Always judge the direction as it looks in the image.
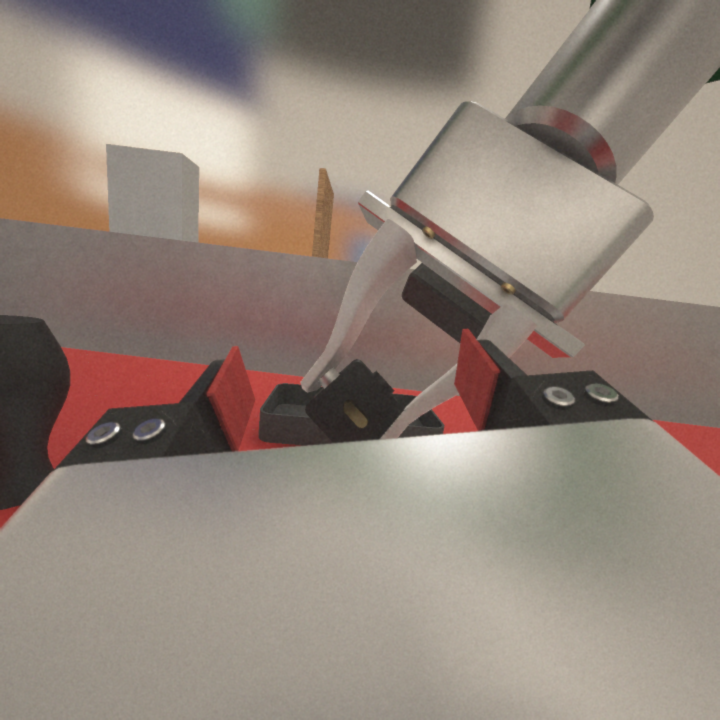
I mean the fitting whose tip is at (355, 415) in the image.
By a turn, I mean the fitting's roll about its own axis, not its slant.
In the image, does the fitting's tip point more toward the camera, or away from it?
Toward
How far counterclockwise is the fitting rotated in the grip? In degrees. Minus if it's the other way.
-8
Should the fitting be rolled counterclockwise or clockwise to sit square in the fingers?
Counterclockwise
